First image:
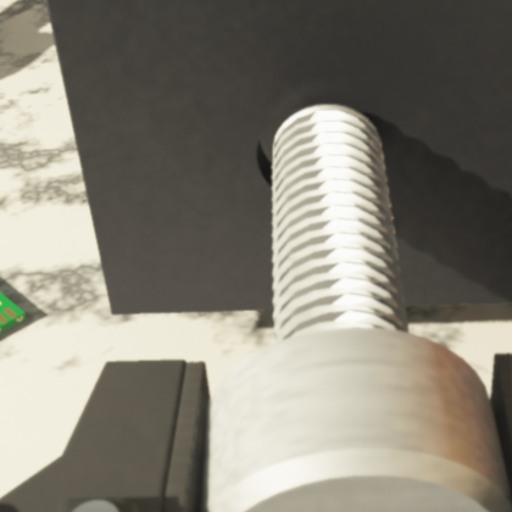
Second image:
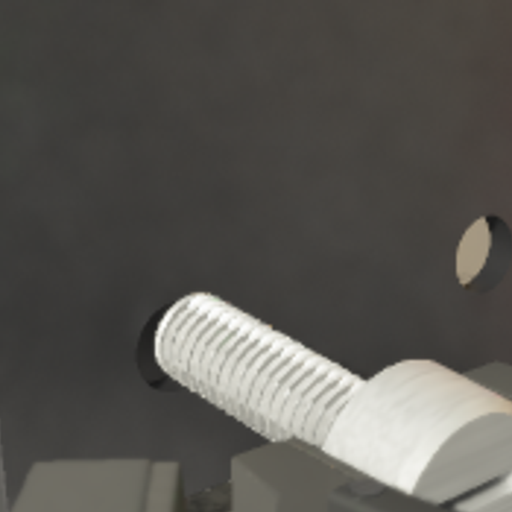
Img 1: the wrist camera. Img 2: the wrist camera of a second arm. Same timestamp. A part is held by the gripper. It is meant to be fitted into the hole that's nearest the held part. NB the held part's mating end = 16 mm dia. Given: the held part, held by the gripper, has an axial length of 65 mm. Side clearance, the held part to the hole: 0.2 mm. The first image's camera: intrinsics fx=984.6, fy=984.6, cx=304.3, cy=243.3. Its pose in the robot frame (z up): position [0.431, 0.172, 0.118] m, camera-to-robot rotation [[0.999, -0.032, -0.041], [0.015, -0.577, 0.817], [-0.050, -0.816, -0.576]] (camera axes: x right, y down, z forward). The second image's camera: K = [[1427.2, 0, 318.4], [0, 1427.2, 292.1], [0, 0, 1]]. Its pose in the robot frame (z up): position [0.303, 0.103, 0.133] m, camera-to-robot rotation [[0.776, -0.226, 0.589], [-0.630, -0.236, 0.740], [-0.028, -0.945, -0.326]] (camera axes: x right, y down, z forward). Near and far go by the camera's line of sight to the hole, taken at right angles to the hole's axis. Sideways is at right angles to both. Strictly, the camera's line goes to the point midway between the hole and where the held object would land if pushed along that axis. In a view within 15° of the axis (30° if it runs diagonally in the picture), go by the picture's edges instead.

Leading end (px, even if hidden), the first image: [326, 147]
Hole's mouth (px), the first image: [312, 156]
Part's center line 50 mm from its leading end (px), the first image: [348, 427]
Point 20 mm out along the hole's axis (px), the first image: [310, 234]
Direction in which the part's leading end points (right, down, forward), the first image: [-0.03, -0.67, 0.74]
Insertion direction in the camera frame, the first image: [0.02, -0.58, 0.82]
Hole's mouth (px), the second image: [176, 346]
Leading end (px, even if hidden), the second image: [190, 334]
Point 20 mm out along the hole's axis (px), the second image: [245, 379]
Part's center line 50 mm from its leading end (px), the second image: [392, 455]
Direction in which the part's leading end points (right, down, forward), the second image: [-0.66, -0.34, 0.67]
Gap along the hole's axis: 1 mm
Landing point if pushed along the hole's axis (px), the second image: [186, 332]
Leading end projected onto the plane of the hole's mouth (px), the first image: [326, 143]

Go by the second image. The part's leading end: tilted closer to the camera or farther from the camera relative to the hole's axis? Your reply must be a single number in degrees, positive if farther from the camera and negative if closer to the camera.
-5.8

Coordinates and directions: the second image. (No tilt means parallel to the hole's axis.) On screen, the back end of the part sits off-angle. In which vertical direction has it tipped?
Down

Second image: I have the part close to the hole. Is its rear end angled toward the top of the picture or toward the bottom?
Bottom

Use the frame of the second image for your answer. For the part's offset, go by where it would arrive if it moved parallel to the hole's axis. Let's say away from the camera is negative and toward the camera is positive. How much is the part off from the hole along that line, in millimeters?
-1 mm

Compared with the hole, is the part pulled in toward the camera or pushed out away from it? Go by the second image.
Pushed out

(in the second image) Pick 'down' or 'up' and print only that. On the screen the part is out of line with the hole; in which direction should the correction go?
down

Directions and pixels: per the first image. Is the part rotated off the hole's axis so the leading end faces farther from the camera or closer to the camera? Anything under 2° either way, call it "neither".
Closer

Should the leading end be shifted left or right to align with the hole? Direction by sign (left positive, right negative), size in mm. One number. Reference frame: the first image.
+2

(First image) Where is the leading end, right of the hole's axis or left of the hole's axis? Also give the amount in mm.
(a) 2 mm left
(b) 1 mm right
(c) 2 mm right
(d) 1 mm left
c
